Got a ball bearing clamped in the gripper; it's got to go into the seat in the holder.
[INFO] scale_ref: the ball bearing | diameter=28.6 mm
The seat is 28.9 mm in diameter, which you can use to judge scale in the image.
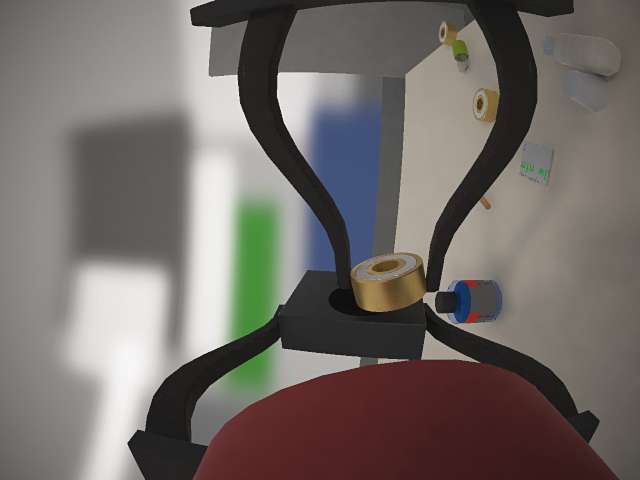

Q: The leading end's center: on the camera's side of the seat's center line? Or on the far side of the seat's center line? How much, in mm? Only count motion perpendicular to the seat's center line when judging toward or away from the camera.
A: Camera's side, 10 mm
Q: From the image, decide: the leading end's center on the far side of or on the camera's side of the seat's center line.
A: Camera's side
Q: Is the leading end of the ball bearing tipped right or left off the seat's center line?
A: Right
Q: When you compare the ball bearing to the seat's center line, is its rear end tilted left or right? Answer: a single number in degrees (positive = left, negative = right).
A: 13
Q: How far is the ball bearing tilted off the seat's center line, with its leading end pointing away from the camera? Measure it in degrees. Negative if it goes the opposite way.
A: -3
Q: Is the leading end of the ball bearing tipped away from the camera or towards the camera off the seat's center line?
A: Towards
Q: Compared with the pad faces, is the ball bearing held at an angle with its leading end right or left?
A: Right
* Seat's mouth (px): [361, 298]
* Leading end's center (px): [391, 293]
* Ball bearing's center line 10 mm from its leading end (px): [386, 270]
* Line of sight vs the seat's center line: 61°
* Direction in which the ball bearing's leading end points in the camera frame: [0.26, 0.94, 0.22]
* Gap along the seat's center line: 8 mm
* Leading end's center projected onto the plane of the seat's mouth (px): [390, 310]
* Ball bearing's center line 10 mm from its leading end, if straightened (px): [392, 270]
